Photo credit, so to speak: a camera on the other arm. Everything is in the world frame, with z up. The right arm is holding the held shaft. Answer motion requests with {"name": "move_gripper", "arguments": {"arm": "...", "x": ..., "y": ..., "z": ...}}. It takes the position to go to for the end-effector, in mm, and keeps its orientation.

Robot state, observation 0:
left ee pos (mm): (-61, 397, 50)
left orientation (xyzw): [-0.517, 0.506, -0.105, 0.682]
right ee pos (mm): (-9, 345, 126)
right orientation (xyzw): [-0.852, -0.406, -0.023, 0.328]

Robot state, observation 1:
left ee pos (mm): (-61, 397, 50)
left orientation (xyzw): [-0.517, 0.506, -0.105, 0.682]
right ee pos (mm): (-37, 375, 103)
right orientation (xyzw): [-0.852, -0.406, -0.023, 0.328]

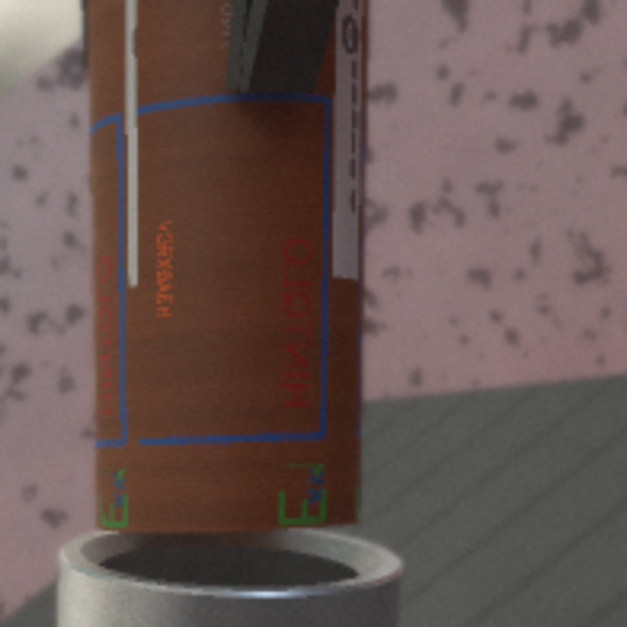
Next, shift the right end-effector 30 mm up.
{"name": "move_gripper", "arguments": {"arm": "right", "x": -37, "y": 375, "z": 133}}
